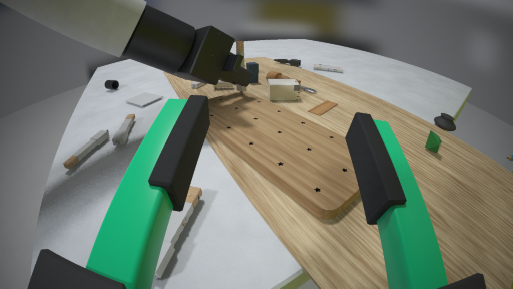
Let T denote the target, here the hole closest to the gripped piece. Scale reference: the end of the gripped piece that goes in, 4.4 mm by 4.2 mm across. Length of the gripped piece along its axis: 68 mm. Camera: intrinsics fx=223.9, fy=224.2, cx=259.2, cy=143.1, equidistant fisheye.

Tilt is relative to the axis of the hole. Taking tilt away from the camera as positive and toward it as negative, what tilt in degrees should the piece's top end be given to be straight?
-7°
